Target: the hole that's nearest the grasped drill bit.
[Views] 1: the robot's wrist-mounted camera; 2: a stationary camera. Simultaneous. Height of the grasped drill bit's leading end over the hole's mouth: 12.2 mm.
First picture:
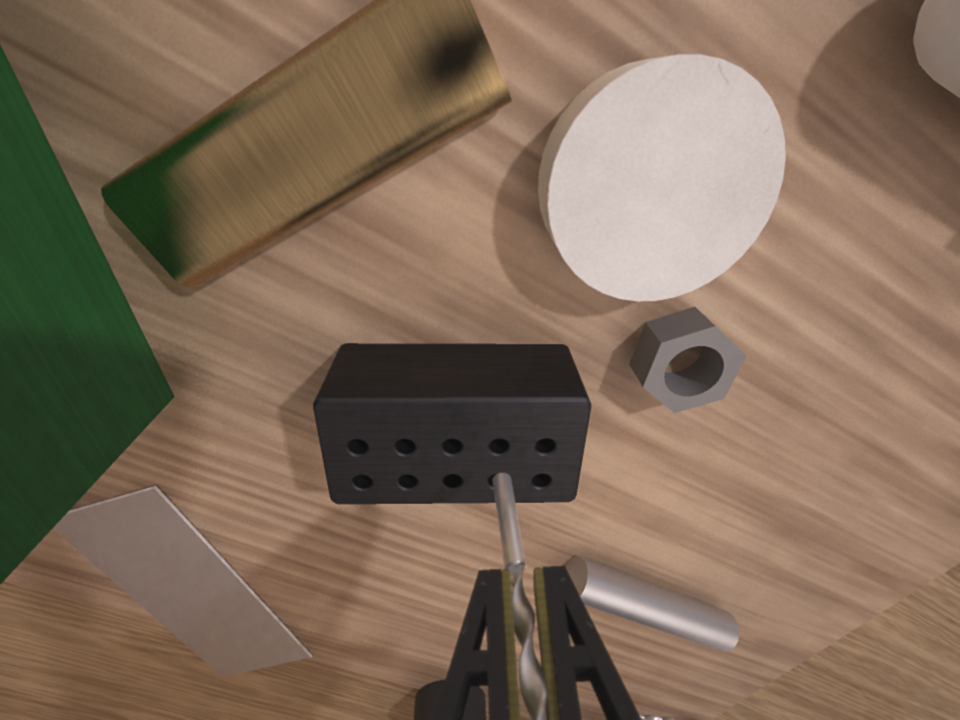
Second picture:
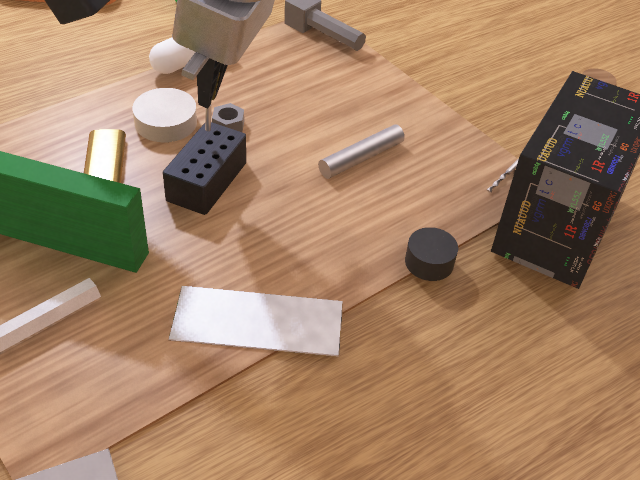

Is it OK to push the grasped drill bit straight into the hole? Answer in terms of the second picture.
No. Tilt the grasped drill bit's rear end 3.1 degrees left, pivoting on its leading end. Move the grasped drill bit 0.6 mm right. Then slide it straight in.
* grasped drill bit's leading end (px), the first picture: [501, 478]
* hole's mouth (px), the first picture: [499, 447]
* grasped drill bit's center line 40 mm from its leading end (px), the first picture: [527, 648]
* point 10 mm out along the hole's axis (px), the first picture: [501, 473]
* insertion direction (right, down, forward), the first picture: [-0.03, -0.50, 0.87]
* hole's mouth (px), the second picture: [209, 142]
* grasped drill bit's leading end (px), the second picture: [208, 130]
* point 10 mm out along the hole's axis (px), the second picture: [208, 132]
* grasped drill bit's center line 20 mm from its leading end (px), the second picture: [208, 109]
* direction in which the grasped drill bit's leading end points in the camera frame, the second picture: [-0.11, 0.70, 0.71]
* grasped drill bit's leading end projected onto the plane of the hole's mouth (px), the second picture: [208, 142]
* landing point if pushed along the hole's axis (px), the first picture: [498, 445]
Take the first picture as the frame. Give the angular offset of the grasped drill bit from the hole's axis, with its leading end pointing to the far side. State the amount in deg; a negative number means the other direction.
-2.3
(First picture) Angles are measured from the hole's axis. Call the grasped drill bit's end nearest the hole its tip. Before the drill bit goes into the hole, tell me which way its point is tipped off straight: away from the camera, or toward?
Toward
